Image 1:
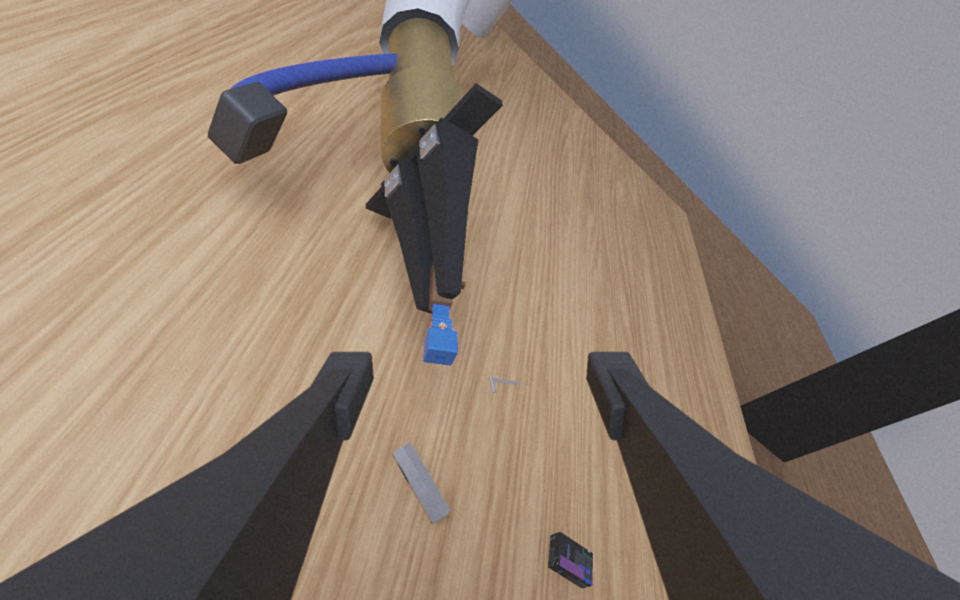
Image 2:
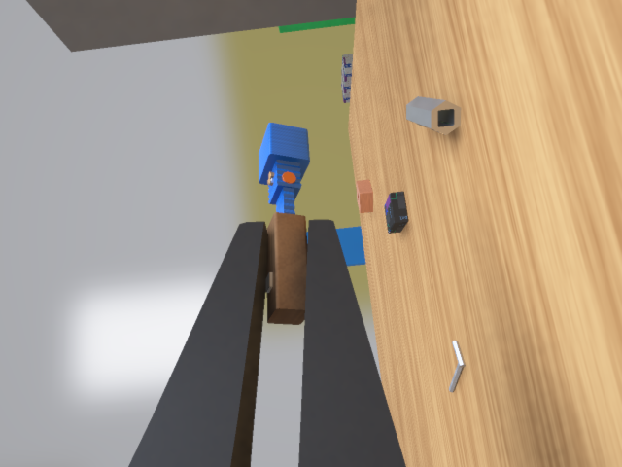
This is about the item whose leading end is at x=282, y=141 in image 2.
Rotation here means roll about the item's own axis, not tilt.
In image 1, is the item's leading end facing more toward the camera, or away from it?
toward
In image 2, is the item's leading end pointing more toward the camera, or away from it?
away
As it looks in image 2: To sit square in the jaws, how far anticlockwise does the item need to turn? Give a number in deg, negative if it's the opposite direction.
+23
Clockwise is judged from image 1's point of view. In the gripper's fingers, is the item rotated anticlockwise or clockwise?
anticlockwise
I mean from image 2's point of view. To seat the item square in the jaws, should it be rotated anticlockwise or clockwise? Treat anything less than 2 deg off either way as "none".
anticlockwise
